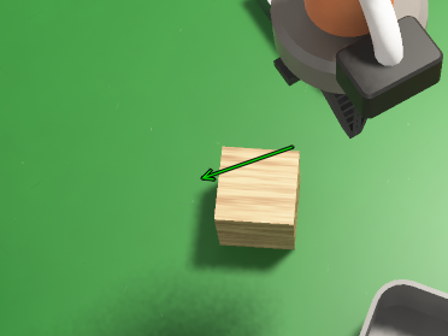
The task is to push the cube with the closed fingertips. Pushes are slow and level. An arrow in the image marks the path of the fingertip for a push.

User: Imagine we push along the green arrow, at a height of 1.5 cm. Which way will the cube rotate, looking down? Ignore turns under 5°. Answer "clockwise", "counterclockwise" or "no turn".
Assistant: counterclockwise
